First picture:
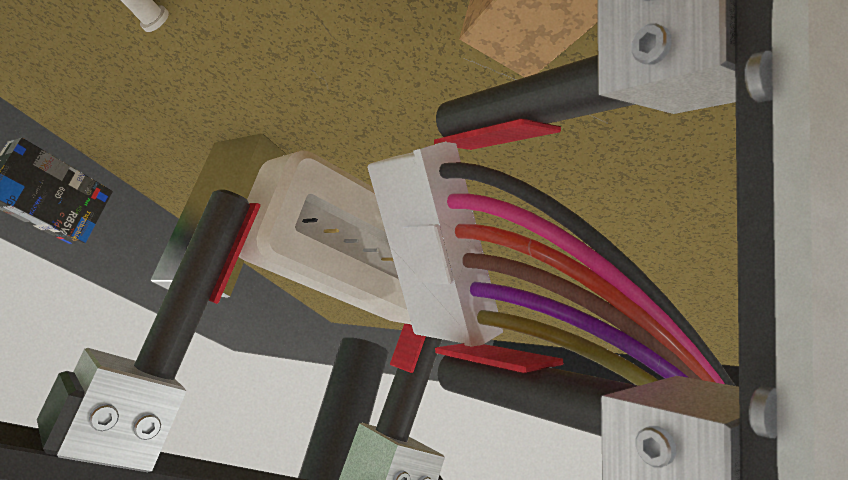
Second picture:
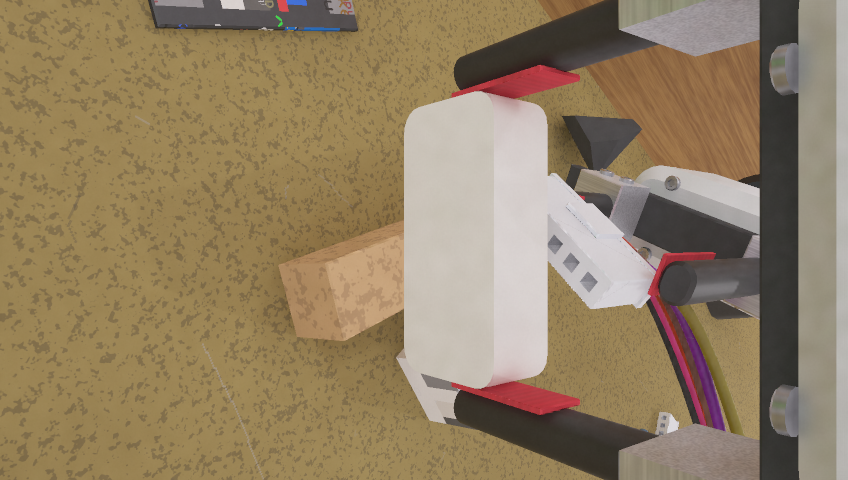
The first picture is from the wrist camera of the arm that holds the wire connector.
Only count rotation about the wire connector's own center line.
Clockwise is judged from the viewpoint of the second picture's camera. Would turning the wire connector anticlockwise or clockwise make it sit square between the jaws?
anticlockwise
